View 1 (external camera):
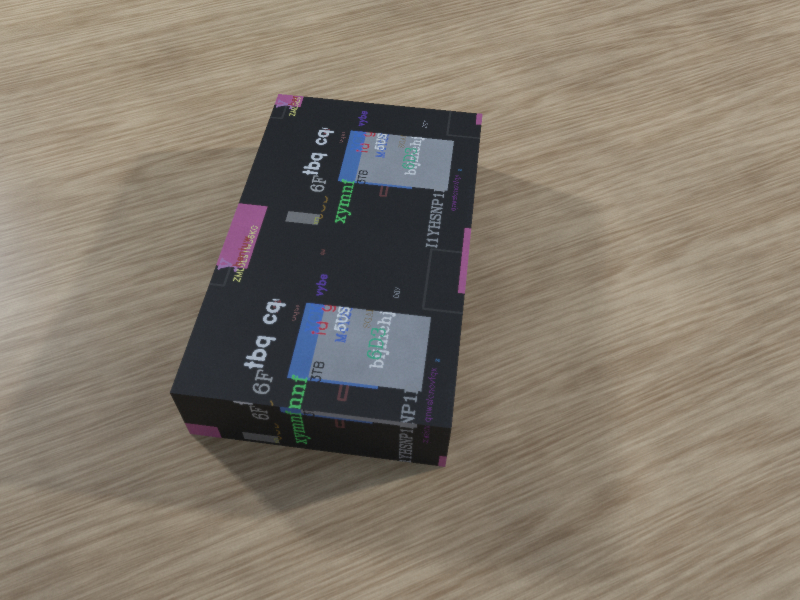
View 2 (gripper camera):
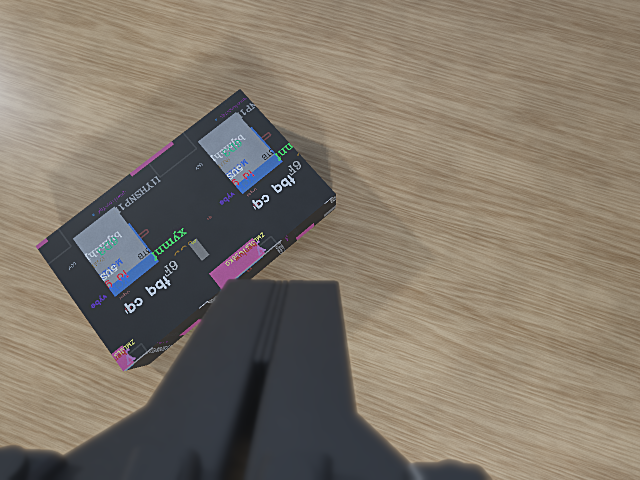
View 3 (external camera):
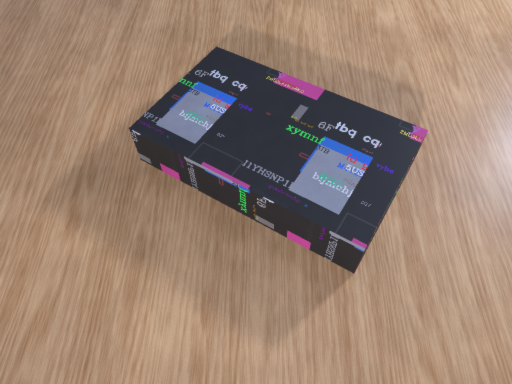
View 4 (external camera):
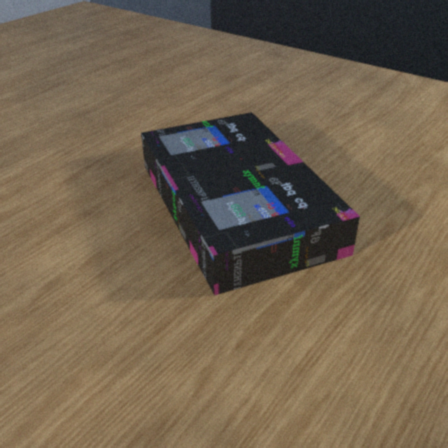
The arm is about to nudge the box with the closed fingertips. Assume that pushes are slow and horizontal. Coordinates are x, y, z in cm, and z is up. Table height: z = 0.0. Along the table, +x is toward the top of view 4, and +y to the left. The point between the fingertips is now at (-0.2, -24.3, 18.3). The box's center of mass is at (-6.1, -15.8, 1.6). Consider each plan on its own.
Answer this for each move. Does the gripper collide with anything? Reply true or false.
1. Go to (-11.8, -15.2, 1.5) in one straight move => true
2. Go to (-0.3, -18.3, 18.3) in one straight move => false
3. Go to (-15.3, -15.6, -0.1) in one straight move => true
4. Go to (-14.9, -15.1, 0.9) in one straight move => true
